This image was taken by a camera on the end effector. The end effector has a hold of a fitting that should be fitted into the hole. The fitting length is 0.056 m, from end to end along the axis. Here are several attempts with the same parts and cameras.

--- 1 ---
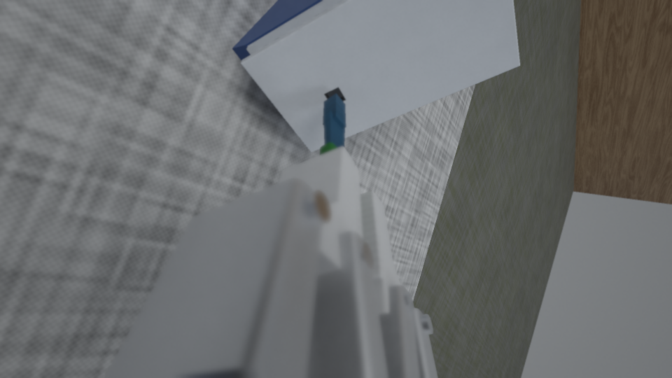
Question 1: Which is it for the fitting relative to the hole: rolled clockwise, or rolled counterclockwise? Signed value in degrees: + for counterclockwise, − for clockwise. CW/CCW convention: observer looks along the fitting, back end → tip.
+9

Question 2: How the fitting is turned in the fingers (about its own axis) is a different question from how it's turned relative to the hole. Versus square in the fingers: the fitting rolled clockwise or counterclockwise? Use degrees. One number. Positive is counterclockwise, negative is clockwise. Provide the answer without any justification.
+9

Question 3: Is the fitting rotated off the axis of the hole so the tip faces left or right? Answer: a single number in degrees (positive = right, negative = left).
0

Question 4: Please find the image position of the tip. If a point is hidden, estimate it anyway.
(334, 101)

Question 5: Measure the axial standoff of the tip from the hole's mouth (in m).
0.0063

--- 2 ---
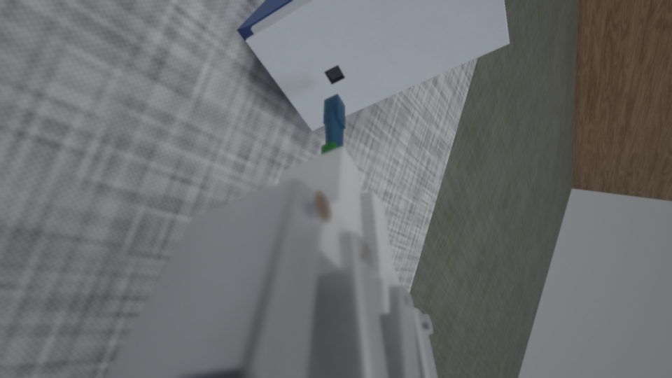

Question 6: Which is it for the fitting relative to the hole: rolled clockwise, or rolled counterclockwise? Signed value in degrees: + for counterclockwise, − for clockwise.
0

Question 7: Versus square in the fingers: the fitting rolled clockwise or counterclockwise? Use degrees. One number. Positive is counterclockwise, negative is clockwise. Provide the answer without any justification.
0

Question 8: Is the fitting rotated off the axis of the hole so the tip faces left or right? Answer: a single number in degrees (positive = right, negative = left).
0

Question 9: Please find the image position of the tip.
(334, 101)

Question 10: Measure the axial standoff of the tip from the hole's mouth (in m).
0.0182

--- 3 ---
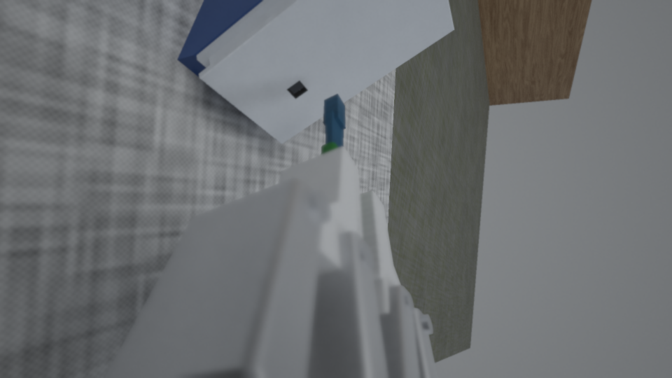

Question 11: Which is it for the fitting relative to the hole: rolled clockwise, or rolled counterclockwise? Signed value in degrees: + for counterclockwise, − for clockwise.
-2

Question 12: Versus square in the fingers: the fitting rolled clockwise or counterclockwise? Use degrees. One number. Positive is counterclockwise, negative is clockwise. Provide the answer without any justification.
0

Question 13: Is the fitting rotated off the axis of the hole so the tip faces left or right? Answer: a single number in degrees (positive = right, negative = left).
+15

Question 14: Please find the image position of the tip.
(334, 101)

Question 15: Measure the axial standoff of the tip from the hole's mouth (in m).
0.0152

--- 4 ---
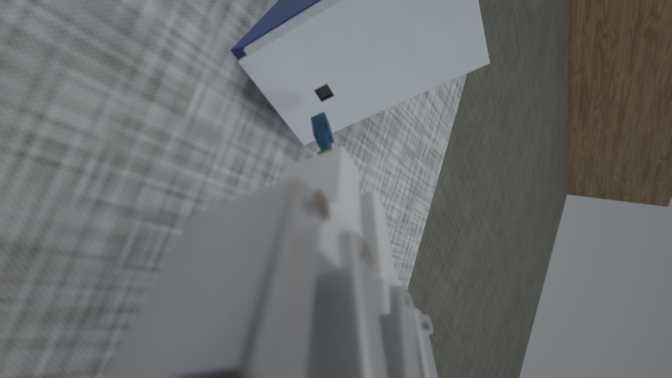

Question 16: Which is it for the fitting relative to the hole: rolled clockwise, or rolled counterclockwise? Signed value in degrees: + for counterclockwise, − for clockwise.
-9

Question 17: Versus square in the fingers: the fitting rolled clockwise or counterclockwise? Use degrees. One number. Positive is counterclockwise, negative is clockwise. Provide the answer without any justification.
-9

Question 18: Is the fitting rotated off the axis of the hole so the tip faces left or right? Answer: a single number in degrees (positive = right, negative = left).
-7

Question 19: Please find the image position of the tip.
(319, 119)

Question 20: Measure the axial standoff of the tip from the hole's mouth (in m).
0.0187

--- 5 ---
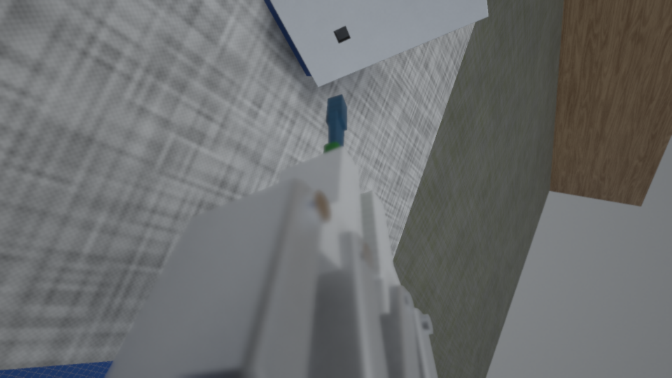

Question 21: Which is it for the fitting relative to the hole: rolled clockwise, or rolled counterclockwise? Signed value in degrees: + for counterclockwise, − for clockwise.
-5

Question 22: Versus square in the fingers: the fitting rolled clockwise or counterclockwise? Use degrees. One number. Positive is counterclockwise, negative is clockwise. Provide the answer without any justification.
-8

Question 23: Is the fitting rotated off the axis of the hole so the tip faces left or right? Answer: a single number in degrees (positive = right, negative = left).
+1

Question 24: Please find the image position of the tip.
(337, 101)

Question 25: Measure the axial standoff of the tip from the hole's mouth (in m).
0.0520

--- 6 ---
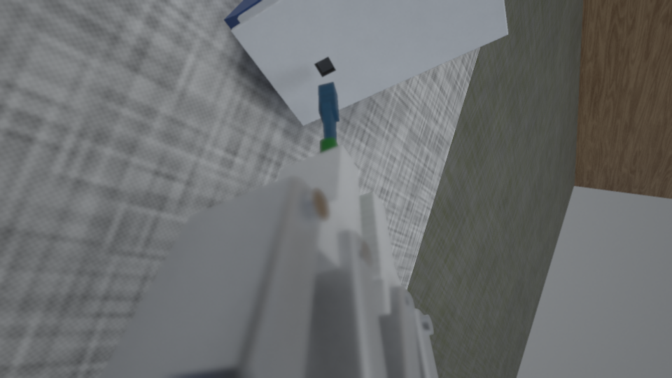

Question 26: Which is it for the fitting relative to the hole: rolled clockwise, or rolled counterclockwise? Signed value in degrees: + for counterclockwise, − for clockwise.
-14

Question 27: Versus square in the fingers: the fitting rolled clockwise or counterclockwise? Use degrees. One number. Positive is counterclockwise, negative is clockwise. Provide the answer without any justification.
-14

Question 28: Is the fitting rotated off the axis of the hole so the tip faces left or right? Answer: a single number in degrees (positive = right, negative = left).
-3

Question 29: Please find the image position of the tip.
(327, 88)

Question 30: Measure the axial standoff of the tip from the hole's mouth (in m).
0.0158

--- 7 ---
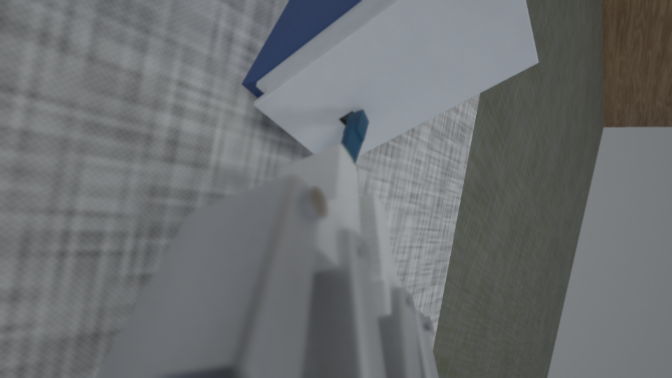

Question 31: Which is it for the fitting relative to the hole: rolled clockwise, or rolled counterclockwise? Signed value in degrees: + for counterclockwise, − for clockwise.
-8

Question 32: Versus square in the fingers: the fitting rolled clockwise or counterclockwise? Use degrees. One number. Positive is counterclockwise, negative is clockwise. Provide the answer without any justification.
0

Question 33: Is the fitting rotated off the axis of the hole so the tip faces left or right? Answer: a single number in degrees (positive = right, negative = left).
+14

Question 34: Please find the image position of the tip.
(359, 116)

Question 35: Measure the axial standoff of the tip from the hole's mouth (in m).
0.0012

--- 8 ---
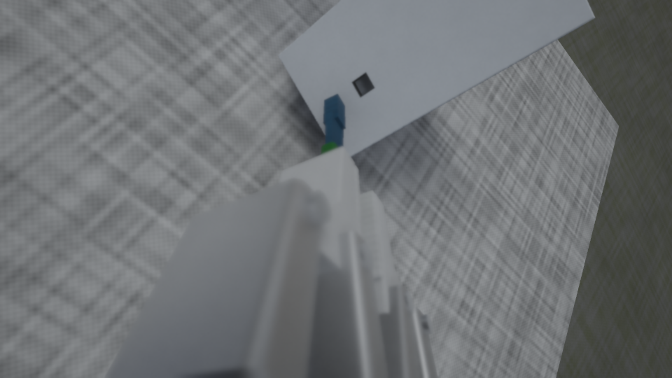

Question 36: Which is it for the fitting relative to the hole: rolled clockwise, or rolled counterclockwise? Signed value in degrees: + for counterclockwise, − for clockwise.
-10

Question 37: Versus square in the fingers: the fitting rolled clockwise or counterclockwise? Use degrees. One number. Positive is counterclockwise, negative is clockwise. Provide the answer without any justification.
0

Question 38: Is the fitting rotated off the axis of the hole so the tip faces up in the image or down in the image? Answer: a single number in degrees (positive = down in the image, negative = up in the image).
-31

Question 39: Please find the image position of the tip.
(334, 101)

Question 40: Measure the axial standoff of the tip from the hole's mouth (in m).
0.0032
